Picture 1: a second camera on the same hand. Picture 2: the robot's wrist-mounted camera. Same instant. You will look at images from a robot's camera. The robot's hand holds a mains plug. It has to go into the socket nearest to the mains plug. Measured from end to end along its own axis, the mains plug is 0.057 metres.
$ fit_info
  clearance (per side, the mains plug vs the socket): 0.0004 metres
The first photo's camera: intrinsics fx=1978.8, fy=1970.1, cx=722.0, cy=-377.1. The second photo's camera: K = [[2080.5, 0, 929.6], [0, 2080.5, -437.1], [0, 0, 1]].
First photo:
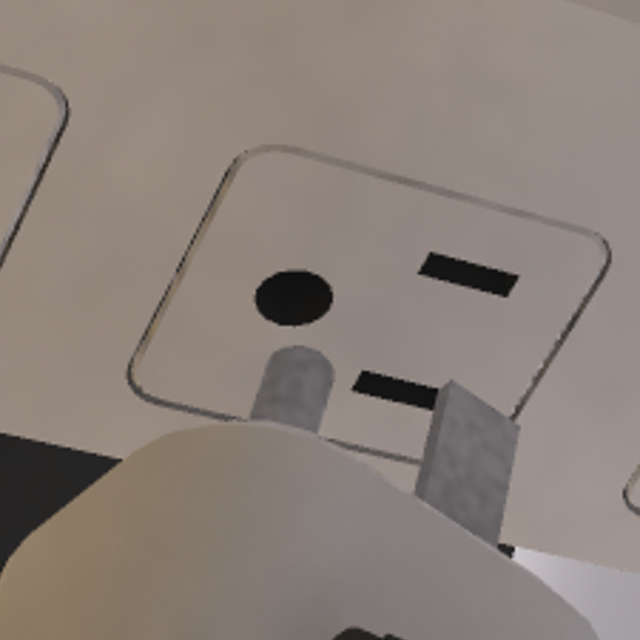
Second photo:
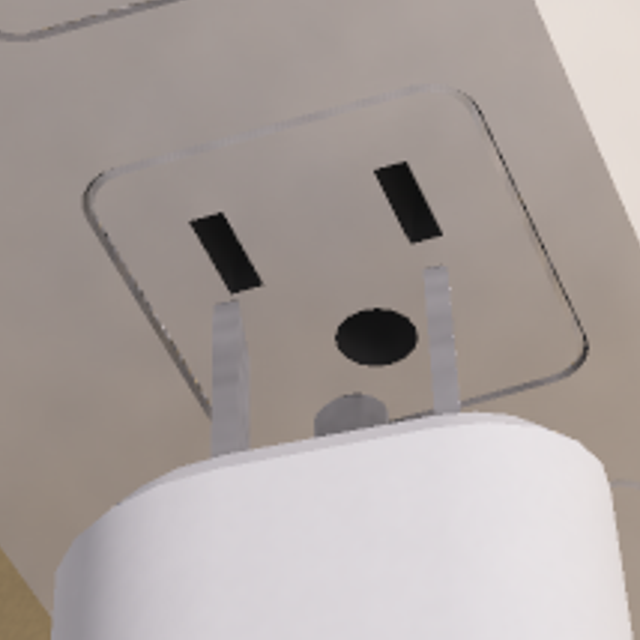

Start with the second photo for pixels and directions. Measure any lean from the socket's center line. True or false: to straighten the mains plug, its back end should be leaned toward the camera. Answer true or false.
true
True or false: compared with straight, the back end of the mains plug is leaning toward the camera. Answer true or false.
false
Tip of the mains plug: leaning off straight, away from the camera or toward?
Toward
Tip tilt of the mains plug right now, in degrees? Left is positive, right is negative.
+9°
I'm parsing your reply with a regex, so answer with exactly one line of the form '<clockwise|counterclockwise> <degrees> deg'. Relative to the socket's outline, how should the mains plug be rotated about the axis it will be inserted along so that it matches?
counterclockwise 16 deg
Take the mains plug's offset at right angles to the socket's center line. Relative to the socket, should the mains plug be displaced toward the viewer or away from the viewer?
Away from the viewer
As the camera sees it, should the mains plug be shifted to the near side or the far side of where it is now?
the far side
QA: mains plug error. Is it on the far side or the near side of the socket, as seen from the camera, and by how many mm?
Near side, 1 mm
